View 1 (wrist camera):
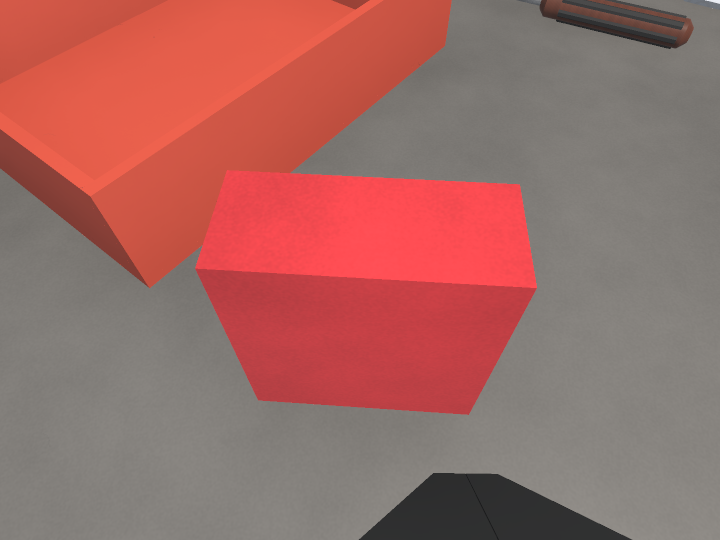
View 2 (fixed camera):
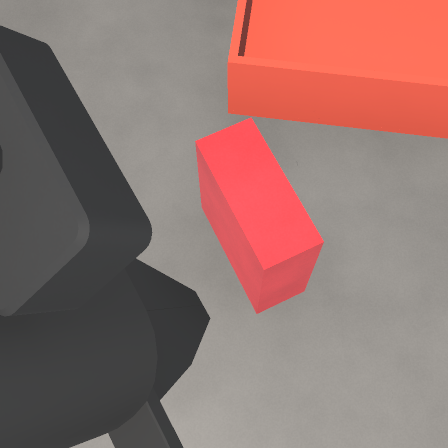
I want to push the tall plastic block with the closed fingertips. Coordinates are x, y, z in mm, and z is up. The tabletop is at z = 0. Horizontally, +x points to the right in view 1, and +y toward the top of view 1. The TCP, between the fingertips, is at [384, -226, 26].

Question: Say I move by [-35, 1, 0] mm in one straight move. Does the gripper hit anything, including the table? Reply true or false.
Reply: false
